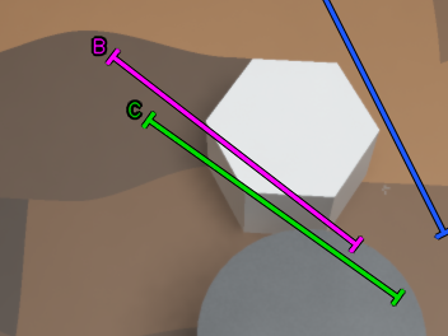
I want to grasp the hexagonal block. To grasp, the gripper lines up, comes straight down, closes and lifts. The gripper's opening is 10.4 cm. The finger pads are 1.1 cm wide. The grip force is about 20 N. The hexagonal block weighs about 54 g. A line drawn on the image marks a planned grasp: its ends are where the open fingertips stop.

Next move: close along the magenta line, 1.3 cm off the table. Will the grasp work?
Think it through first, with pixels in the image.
Open fingertips: (112, 56) and (356, 244)
Way in: clear.
The fingers overlap it by 2.0 cm from their tips.
Width at the pads: 4.5 cm
Once gripped, the pads press on it head-on.
Weight: about 54 g
Center of mass: (289, 149), 1.1 cm horizontally from the middle of where it's gripped
The pads can hold that.
Answer: Yes
